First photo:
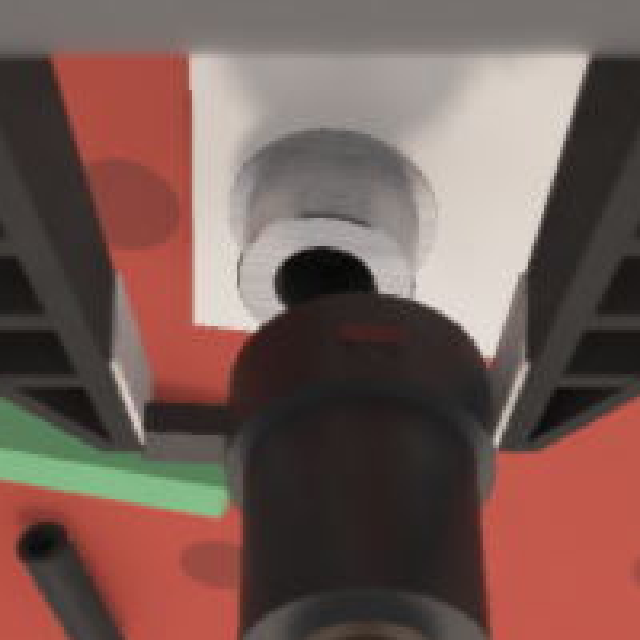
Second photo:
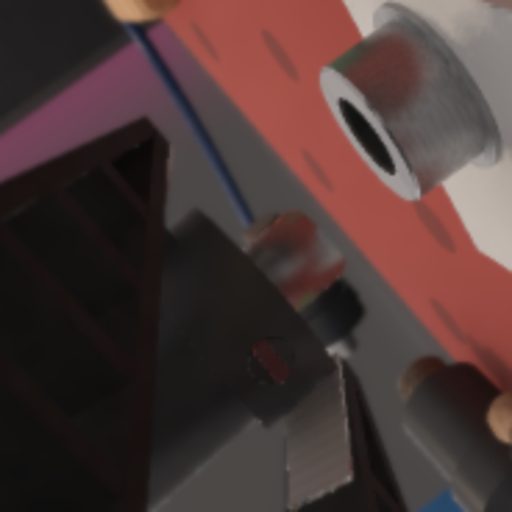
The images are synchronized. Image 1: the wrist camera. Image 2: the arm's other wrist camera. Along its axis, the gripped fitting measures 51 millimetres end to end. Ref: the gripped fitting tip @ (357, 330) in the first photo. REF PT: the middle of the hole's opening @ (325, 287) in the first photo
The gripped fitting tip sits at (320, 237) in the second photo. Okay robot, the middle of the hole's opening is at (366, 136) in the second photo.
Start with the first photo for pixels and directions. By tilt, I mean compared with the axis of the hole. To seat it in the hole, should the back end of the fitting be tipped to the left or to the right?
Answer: left

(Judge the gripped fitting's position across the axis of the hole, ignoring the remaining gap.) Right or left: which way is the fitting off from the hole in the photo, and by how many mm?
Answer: Right, 3.9 mm

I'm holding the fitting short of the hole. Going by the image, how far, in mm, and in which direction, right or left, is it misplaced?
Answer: 3.9 mm, right

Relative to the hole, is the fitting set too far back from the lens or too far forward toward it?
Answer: Too far forward toward the lens, 6.5 mm.

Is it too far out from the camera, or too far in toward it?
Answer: Too far in toward the camera, 6.5 mm.

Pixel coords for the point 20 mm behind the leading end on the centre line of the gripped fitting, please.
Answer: (360, 477)

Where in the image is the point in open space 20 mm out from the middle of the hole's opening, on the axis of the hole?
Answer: (309, 425)

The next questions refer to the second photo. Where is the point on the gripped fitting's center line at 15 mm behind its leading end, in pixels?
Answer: (225, 321)

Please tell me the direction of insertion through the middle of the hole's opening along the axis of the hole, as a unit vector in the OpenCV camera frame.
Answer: [0.81, -0.59, 0.06]

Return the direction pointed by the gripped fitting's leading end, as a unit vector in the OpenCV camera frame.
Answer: [0.75, -0.66, 0.06]

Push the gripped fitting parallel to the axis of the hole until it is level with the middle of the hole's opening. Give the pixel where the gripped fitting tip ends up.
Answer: (404, 176)

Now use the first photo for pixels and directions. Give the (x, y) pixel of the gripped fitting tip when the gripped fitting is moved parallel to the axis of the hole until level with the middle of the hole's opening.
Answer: (365, 245)
